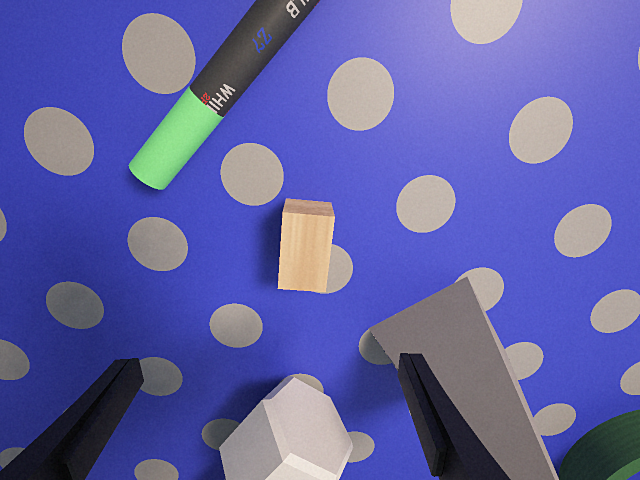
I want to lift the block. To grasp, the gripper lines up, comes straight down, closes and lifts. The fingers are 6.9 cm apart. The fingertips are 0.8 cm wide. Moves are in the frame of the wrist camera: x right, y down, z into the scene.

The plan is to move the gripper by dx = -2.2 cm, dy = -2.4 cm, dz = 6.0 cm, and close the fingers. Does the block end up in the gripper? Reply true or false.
false

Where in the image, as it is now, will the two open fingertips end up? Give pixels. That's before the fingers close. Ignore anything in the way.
(165, 262) and (319, 261)

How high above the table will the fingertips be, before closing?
1.3 cm

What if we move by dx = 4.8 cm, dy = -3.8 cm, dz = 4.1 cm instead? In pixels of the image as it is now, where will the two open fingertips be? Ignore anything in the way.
(320, 230) and (494, 229)

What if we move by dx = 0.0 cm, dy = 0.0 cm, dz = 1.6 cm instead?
(169, 349) and (386, 345)

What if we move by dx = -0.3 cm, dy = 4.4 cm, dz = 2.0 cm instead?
(165, 478) and (374, 471)

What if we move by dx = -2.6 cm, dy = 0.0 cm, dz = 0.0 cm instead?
(46, 369) and (304, 363)

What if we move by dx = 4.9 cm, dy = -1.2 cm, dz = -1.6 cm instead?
(324, 343) and (629, 337)

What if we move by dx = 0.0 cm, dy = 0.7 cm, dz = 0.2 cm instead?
(145, 394) and (396, 388)

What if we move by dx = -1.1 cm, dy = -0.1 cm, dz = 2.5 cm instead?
(151, 336) and (351, 333)
